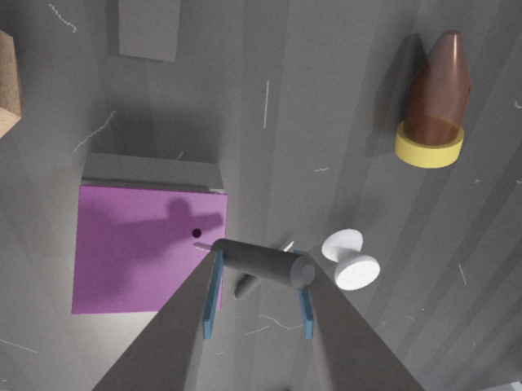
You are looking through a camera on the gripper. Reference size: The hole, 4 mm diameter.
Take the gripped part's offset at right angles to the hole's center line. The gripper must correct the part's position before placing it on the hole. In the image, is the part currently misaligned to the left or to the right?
To the left
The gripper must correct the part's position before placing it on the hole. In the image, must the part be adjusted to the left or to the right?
To the right
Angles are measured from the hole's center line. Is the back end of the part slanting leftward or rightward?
It slants rightward.
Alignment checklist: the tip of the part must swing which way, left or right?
right
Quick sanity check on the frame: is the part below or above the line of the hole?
Below
